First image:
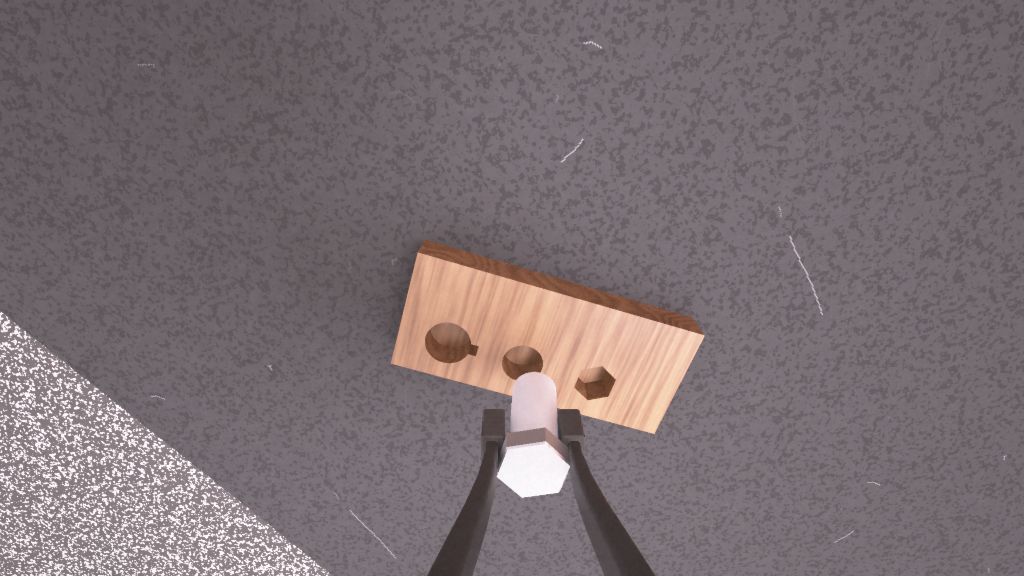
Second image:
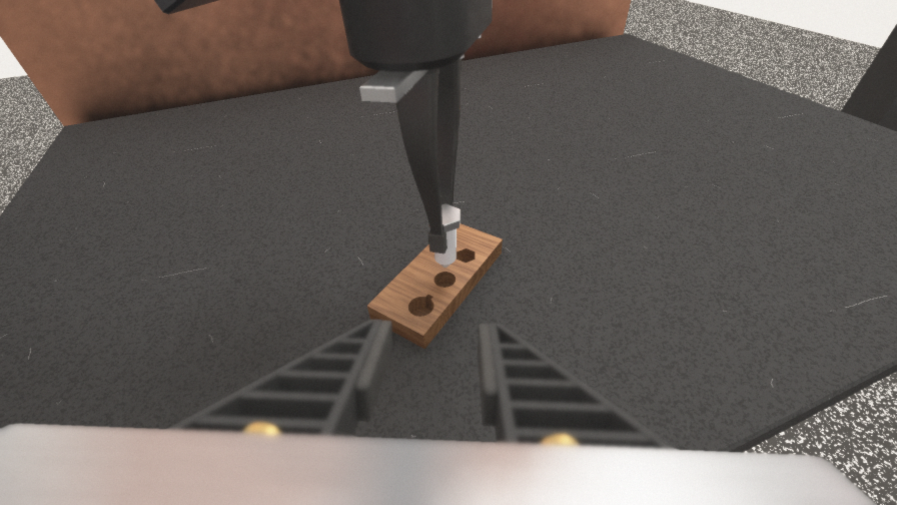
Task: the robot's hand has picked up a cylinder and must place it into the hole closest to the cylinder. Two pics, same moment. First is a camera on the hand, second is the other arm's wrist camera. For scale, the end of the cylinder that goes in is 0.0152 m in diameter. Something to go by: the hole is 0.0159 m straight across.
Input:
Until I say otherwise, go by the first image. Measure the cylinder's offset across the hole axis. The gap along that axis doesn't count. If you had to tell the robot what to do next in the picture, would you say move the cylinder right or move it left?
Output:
I'd say move it left.

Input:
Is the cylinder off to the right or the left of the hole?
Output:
It's off to the right.

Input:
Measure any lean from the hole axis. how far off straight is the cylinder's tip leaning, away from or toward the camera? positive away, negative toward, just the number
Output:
-2°
